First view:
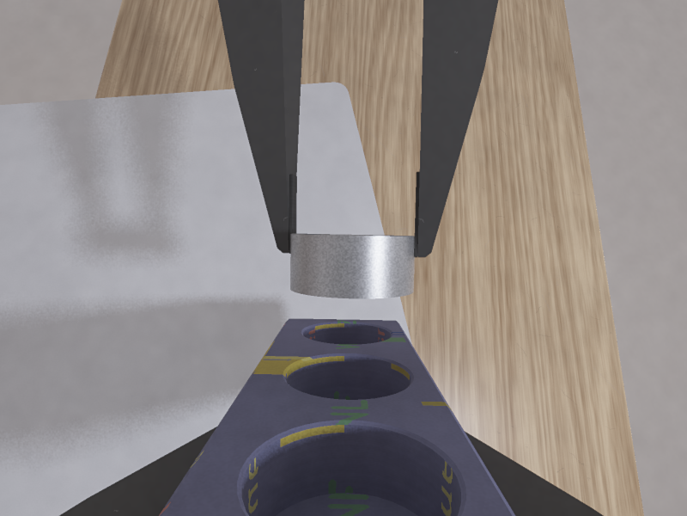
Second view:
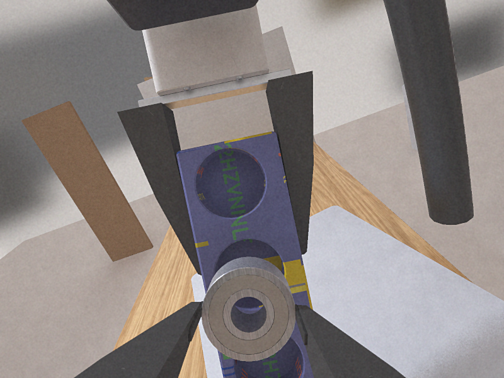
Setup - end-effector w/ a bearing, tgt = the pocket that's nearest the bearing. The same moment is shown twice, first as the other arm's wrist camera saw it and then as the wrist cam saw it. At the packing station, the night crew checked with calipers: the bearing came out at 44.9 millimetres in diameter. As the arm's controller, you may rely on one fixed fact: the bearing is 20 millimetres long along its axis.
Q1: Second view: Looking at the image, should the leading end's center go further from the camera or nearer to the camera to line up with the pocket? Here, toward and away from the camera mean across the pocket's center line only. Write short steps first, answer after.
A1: The second view: leading end at [249, 298], pocket at [249, 274]
The first view: leading end at [351, 289], pocket at [348, 372]
Let g be the gap along the axis, d the offset away from the second view's camera, and s the offset to the right in the second view
s ≈ 0.2 mm
In the second view it looks 12.3 mm out along the axis: 0.29 g + 0.96 d = 12.3
In the first view it looks 29.5 mm out along the axis: 0.94 g + 0.33 d + 0.07 s = 29.5
Solving: g = 30.1 mm, d = 3.7 mm
Answer: nearer
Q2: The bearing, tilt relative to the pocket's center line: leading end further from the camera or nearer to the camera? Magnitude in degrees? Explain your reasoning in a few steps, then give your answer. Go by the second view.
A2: If it were straight, the bearing would be seen about 21° from end-on
It's seen about 22° from end-on
Its tail end leans 22 - 21 = 1° further from the camera, so its leading end points nearer to the camera
Answer: 1° nearer
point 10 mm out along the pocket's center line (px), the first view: [348, 345]
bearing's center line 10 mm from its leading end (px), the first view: [352, 261]
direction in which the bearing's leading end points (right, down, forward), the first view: [-0.02, 1.00, 0.05]
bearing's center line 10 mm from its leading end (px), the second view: [248, 305]
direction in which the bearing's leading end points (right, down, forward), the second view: [0.00, -0.01, 1.00]
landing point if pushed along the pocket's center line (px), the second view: [249, 280]
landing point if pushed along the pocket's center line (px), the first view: [350, 369]
